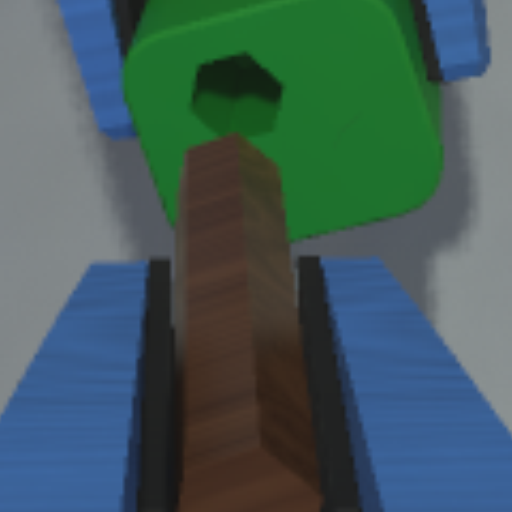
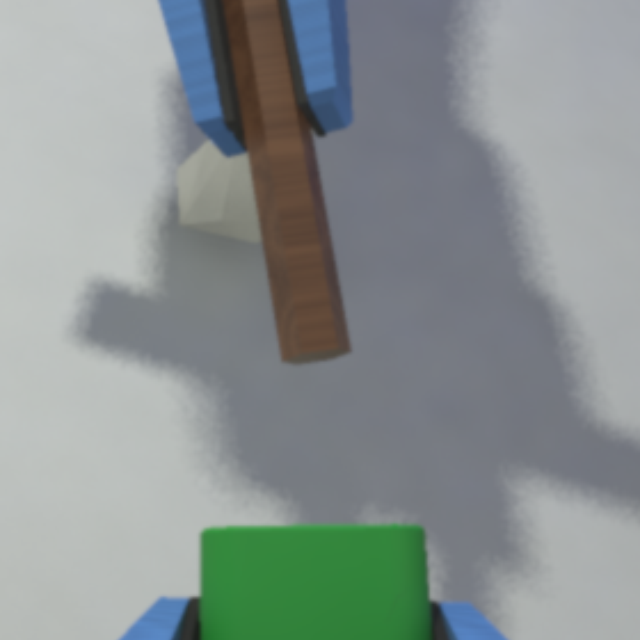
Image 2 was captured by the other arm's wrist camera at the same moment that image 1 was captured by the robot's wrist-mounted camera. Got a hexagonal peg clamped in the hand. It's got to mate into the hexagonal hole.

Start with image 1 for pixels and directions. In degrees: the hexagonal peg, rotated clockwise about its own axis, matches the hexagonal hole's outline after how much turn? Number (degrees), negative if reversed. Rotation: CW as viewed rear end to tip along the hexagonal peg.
2
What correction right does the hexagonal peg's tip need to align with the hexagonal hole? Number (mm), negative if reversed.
-0.9
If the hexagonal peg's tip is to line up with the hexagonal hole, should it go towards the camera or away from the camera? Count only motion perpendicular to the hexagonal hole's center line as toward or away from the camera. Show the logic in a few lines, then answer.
Image 1: tip at (227, 183), hexagonal hole at (236, 97)
Image 2: tip at (316, 356), hexagonal hole at (335, 528)
Let g be the gap along the axis, d the offset away from image 1's camera, and s the offset to the right in image 1
s ≈ 0.9 mm
In image 1 it looks 7.6 mm out along the axis: 0.39 g + 0.92 d - 0.01 s = 7.6
In image 2 it looks 23.3 mm out along the axis: 1.0 g - 0.05 d - 0.02 s = 23.3
Solving: g = 23.2 mm, d = -1.6 mm
Final answer: away
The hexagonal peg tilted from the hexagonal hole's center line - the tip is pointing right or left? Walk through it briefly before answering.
Tip at (227, 183)
50 mm back along its center line: (243, 458)
If it were straight, that would be at (159, 508)
The difference has a component of 70.6 px right
At about 15.36 px/mm, that's 70.6 / 15.36 = 4.6 mm
Its rear end leans asin(4.6 / 50) = 5° that way, so its tip points left
Final answer: left
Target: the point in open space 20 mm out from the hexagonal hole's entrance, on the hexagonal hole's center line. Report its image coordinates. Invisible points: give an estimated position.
(217, 182)
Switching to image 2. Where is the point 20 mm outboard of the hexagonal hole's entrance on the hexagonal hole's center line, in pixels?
(328, 381)
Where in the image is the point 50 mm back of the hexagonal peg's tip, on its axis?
(261, 33)
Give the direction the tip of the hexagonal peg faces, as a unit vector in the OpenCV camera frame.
[0.14, 0.96, -0.24]
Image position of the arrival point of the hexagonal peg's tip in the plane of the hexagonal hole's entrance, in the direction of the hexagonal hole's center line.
(324, 528)
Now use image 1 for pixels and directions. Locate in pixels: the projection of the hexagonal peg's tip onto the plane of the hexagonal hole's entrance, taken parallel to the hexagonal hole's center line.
(247, 85)
